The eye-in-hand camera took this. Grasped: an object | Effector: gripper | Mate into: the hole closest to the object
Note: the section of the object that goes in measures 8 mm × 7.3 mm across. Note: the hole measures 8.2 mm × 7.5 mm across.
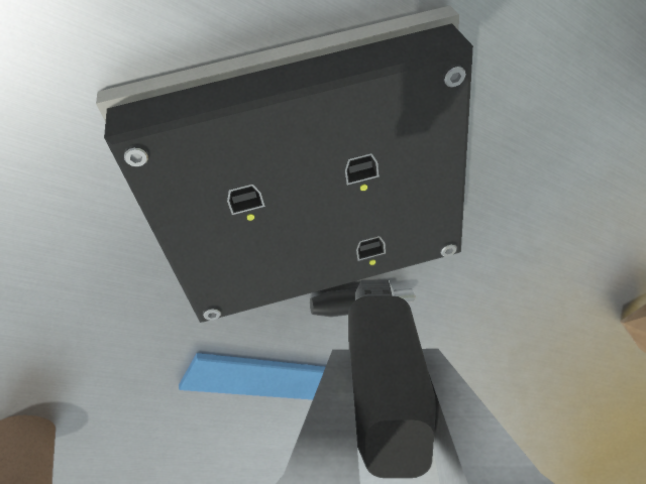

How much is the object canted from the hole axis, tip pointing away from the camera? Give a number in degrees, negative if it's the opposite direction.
26

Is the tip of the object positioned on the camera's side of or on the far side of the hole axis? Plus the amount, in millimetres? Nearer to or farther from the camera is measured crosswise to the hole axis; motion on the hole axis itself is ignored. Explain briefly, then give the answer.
Tip at (374, 295), hole at (361, 168)
Gap along the axis ≈ 45.5 mm
Pushed straight in, it lands at (325, 166)
Its miss has a component of 16.7 px towards the camera
Scale that way ≈ 2.89 px/mm
Offset = 16.7 / 2.89 = 5.8 mm
=> 5.8 mm to the camera's side

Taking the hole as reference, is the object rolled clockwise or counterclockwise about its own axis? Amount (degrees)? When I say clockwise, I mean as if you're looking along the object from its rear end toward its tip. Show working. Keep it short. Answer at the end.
Across its tip, its midline runs from (355, 295) to (393, 294)
Matched to the hole, that would run from (355, 298) to (393, 291)
So it's rolled about 10° clockwise
=> 10° clockwise

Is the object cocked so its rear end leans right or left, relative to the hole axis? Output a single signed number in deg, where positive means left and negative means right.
4
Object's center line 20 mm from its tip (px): (382, 348)
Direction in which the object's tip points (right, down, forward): [0.01, -0.38, 0.93]
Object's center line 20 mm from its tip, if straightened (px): (405, 377)
